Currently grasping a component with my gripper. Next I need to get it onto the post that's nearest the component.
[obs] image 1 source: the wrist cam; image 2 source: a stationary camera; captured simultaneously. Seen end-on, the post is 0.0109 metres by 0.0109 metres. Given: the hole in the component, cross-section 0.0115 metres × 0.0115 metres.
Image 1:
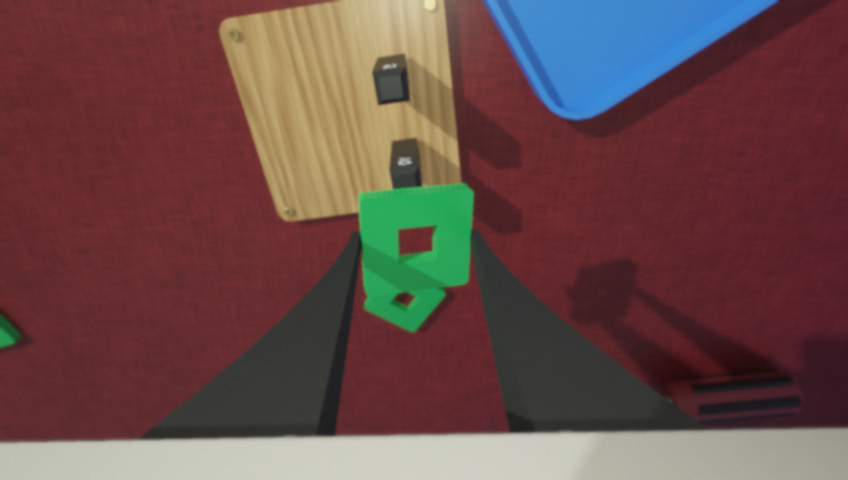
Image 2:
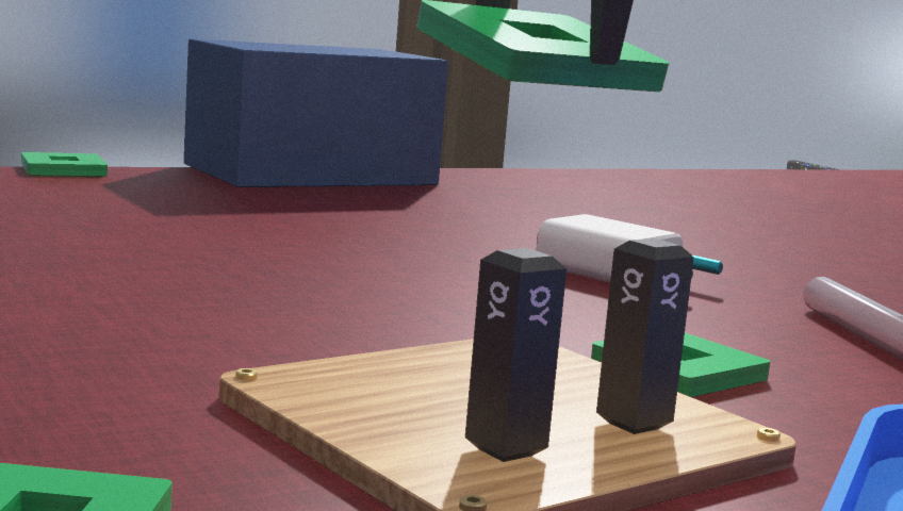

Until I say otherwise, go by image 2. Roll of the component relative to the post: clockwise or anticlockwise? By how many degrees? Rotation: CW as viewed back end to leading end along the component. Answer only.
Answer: 8° clockwise
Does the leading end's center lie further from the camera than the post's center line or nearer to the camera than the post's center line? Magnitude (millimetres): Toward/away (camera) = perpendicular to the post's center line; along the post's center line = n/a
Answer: 4 mm nearer
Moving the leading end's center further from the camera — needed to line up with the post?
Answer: Yes
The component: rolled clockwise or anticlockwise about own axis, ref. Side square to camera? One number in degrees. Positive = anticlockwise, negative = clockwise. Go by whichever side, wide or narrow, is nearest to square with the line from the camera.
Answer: 35
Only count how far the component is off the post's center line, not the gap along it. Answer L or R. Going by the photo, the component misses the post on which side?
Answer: L
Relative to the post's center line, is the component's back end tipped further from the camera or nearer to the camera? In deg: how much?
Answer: 9° nearer
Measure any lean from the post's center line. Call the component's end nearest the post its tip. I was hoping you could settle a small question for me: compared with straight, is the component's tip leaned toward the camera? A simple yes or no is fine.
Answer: No
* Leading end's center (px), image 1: (414, 236)
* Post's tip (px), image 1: (406, 183)
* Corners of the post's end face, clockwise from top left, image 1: (395, 175), (414, 173), (417, 190), (398, 193)
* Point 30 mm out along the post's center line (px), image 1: (406, 221)
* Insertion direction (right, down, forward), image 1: [-0.02, -0.49, 0.87]
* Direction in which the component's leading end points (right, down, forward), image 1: [-0.21, -0.46, 0.86]
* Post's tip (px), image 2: (524, 253)
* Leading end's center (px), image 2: (536, 59)
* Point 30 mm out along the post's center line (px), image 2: (540, 83)
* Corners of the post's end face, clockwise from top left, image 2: (497, 250), (526, 247), (552, 255), (522, 258)
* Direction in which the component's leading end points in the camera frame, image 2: [-0.20, 0.92, 0.35]
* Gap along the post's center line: 34 mm
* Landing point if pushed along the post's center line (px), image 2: (518, 256)
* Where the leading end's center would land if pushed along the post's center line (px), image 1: (412, 190)
